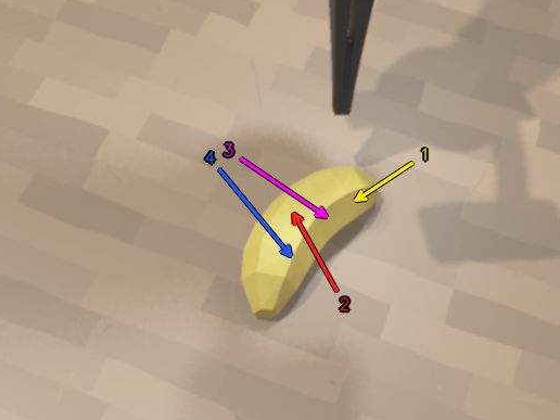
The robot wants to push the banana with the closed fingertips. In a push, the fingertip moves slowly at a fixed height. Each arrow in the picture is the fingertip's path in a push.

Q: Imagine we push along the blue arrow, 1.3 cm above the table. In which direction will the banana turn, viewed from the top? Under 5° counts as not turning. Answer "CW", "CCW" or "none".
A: CCW
